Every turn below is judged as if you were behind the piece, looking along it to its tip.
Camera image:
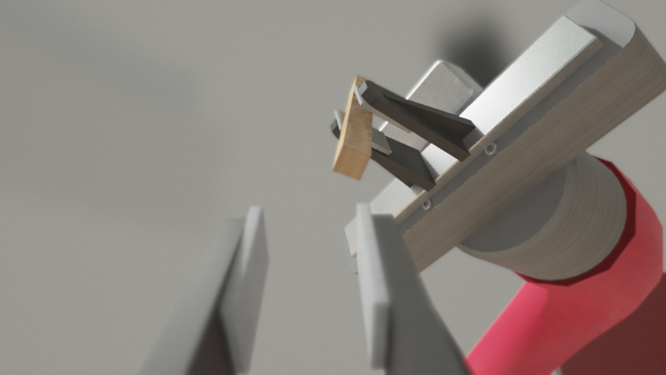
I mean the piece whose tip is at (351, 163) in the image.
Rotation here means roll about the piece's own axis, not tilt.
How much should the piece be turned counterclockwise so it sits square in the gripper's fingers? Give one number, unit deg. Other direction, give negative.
17
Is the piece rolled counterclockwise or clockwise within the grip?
Clockwise
